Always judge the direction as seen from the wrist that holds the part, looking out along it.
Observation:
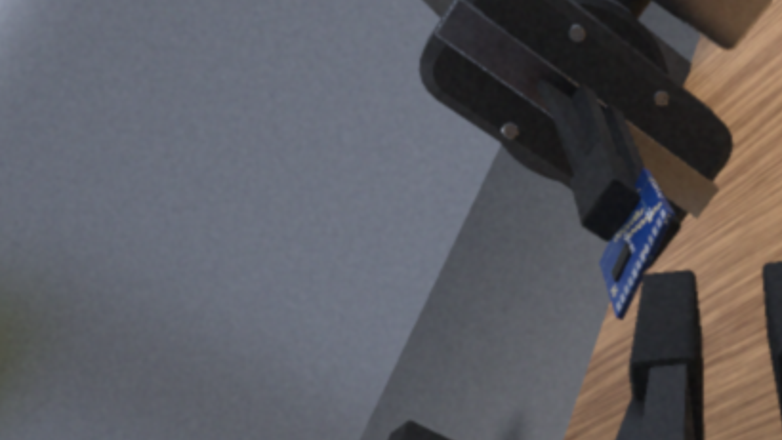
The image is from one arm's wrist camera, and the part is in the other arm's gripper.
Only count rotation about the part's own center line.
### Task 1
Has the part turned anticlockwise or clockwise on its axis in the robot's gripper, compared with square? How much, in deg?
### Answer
clockwise, 11°

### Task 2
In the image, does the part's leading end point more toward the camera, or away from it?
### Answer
toward

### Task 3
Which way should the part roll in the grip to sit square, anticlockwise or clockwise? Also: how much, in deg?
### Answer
anticlockwise, 11°
